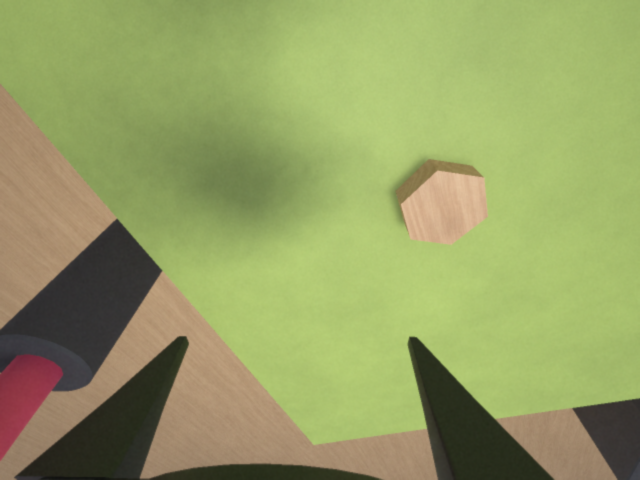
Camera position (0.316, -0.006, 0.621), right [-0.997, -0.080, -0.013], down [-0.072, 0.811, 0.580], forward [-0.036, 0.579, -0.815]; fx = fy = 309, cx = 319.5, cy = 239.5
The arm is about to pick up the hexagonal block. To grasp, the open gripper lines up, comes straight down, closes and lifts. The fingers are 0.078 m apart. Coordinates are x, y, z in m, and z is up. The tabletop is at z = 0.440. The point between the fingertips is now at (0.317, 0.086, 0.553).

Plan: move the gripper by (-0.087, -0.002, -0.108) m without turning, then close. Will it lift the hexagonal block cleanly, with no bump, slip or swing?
Yes.
